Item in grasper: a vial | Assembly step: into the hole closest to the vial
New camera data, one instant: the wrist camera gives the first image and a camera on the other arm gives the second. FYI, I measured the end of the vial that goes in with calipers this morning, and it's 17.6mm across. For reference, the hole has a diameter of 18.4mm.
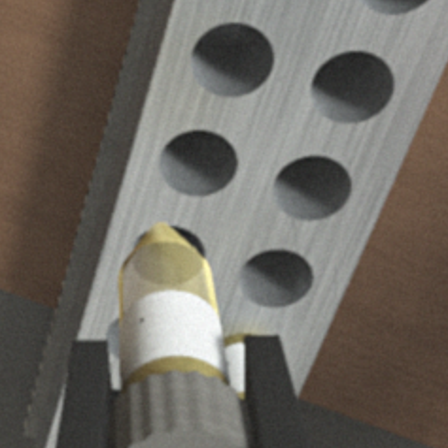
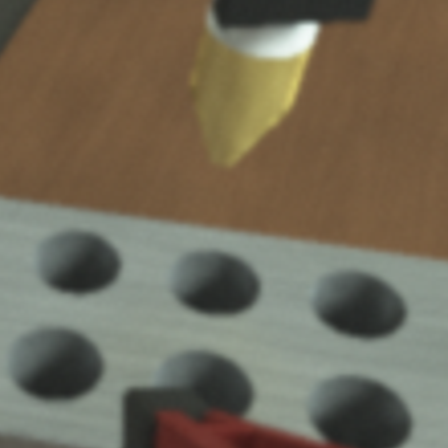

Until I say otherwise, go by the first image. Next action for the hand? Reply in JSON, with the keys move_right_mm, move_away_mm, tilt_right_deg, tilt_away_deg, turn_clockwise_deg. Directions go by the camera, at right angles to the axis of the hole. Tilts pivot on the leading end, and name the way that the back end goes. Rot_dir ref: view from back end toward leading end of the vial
{"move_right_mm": 9.5, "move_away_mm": -0.1, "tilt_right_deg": -2, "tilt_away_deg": 2, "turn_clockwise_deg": 0}
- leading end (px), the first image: [159, 231]
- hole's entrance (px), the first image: [198, 163]
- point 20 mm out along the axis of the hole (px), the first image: [204, 215]
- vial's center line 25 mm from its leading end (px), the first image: [167, 313]
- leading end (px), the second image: [221, 158]
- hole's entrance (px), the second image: [213, 282]
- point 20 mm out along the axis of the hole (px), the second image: [231, 208]
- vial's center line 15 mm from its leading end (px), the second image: [239, 95]
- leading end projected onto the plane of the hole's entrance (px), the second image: [201, 249]
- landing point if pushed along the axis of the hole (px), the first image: [157, 166]
